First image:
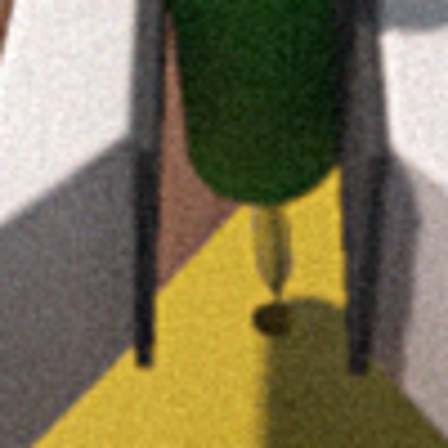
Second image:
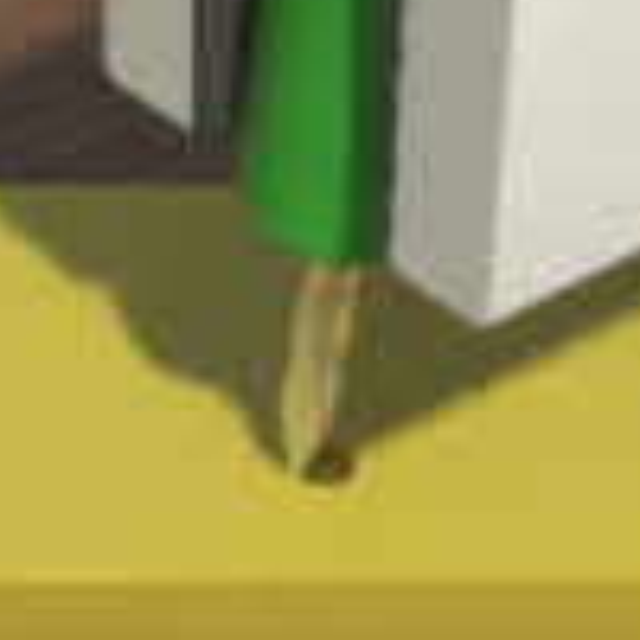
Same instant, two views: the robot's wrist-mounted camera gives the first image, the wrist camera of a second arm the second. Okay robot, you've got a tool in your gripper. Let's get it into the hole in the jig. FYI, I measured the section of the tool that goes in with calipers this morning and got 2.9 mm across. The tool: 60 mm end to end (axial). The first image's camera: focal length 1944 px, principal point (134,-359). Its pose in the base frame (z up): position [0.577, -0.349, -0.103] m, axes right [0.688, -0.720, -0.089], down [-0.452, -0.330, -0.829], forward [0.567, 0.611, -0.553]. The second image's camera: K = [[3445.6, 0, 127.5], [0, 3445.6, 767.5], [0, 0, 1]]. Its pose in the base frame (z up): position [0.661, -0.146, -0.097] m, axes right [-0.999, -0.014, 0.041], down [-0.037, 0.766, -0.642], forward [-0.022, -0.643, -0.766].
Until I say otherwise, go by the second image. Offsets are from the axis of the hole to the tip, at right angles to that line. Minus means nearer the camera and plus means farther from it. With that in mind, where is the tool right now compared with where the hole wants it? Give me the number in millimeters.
-1.1 mm

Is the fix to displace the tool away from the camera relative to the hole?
Yes

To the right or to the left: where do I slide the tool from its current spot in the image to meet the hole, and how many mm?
To the right, 1.5 mm

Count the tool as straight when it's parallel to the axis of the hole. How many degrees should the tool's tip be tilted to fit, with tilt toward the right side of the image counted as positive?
3°

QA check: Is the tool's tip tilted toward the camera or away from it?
The tip is tilted 3° toward the camera.

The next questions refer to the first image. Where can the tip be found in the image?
(277,298)

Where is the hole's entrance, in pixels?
(272,319)

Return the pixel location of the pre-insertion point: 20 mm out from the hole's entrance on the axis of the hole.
(258,142)

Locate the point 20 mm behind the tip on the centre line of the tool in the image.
(263,137)

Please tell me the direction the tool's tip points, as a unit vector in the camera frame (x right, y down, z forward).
[0.09, 0.79, 0.61]

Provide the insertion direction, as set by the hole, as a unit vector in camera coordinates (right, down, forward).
[0.09, 0.83, 0.55]

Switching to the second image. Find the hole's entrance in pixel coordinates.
(324,465)

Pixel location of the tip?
(295,474)

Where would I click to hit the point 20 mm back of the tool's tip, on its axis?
(347,184)

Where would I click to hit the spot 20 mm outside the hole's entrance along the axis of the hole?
(358,186)

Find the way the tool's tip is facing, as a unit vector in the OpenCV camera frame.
[-0.10, 0.67, 0.73]

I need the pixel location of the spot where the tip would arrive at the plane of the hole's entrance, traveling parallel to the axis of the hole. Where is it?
(295,476)

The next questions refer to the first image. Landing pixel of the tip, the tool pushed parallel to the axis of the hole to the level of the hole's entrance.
(277,299)
